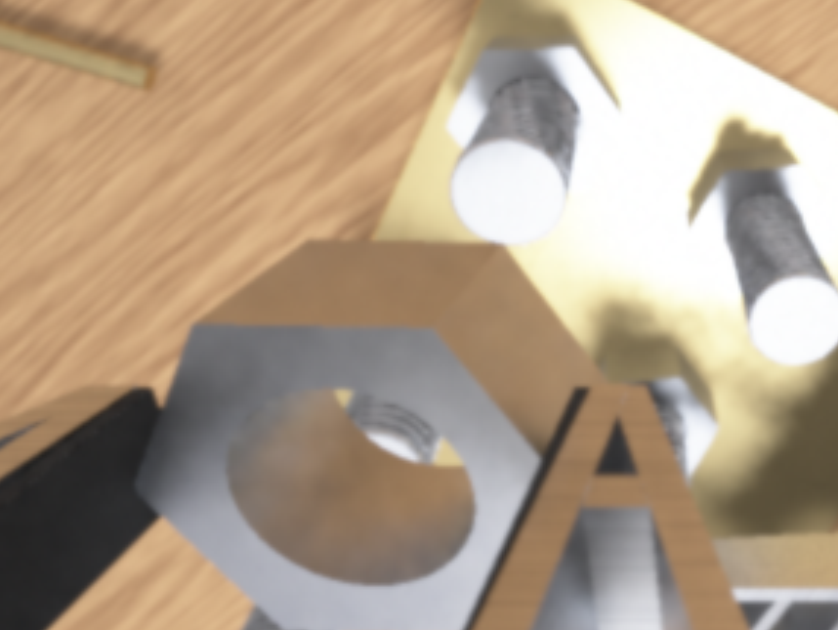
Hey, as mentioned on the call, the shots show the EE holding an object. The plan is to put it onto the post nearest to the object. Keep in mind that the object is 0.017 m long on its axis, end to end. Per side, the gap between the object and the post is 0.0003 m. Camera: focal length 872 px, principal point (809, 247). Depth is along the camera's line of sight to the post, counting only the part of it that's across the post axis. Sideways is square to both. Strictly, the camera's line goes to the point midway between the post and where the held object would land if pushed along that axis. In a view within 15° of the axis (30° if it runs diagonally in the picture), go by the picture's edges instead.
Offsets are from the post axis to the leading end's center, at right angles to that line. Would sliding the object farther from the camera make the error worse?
No

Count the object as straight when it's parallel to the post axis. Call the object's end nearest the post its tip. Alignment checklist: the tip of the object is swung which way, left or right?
right

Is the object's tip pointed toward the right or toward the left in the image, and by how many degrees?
Toward the right, 10°

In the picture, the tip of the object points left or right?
right

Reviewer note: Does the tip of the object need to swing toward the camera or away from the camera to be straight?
The tip needs to swing 5° away from the camera.
